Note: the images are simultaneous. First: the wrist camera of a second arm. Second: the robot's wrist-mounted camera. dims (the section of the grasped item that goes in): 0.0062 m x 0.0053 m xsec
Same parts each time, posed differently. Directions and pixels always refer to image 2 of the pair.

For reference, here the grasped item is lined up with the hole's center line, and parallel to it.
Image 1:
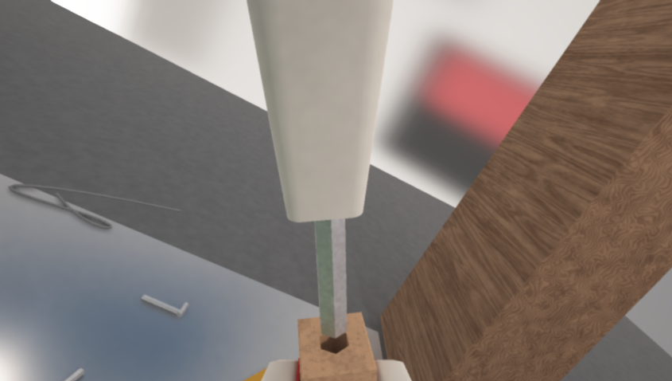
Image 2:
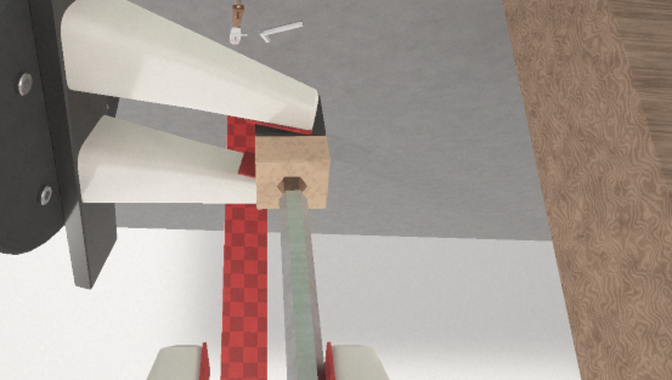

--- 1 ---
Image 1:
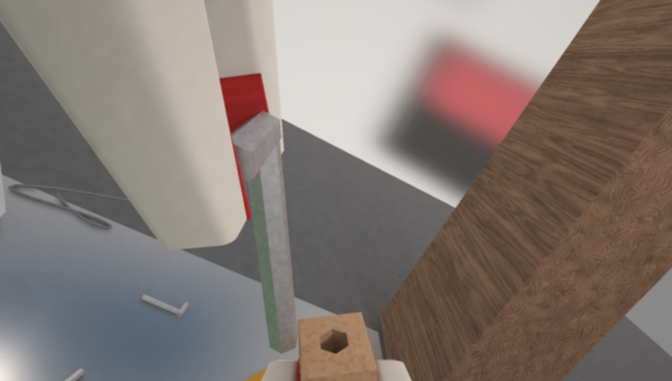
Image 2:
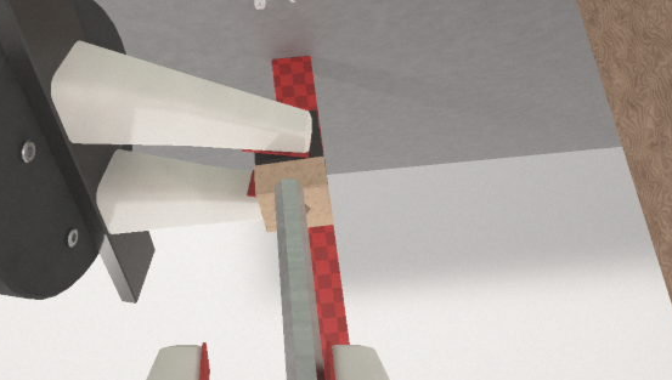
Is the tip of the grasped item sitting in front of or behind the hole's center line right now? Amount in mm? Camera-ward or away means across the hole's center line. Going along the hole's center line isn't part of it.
10.4 mm in front

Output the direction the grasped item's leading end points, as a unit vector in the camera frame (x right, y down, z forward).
[-0.01, -0.68, 0.74]

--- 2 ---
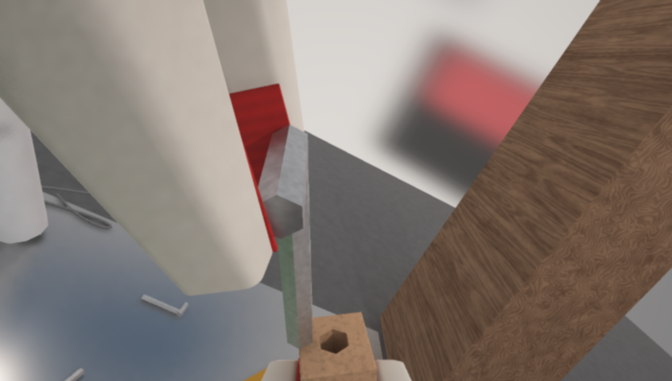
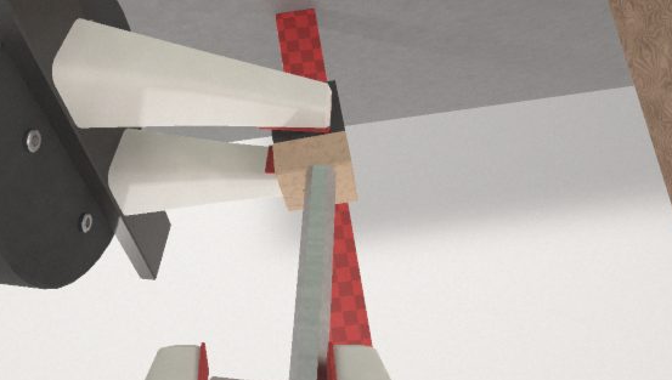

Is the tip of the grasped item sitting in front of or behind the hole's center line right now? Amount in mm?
7.2 mm in front

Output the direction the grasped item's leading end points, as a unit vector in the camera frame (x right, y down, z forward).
[0.14, -0.77, 0.62]
